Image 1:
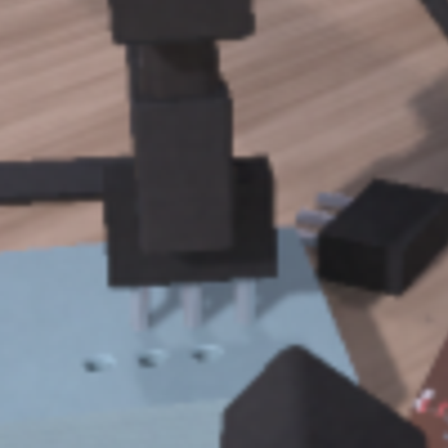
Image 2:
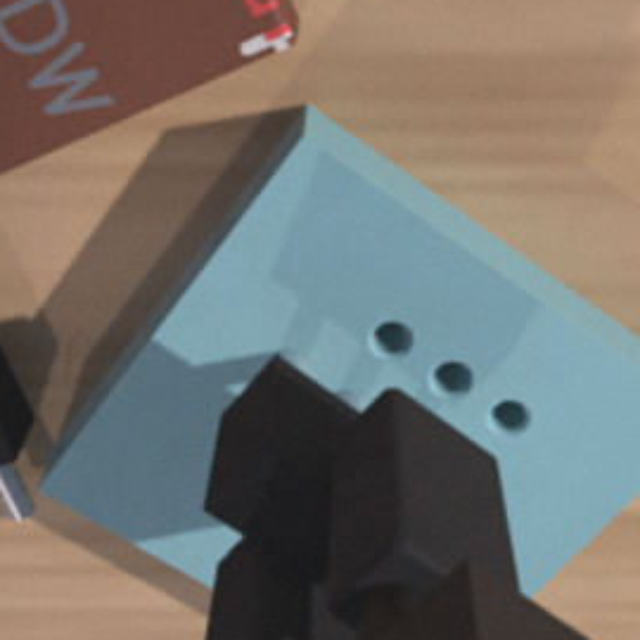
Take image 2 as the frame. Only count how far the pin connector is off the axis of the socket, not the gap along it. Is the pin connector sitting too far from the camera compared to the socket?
Yes
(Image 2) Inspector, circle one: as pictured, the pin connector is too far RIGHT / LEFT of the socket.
Left
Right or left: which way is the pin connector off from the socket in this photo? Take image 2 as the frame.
It's off to the left.
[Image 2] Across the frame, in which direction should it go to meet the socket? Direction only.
right
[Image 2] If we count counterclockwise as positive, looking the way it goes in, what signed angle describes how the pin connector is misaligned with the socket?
-3°
